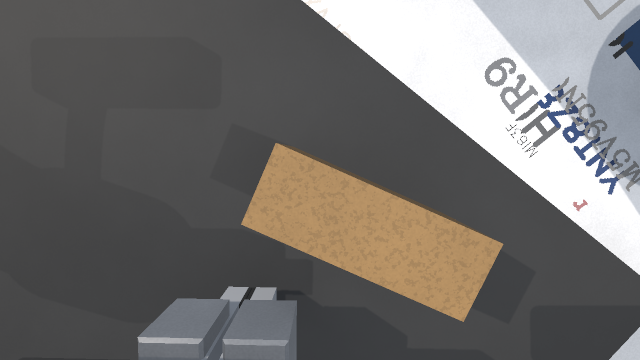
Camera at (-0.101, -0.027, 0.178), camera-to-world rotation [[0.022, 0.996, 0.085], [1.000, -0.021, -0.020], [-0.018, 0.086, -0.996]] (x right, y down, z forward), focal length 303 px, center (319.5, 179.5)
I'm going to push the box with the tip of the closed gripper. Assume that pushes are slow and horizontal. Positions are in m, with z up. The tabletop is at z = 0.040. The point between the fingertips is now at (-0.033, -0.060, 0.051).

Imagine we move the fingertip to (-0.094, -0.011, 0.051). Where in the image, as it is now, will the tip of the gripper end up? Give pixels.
(362, 168)

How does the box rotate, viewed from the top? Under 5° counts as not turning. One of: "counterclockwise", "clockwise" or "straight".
clockwise

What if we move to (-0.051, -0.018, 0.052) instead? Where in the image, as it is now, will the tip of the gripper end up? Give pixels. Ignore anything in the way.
(348, 269)
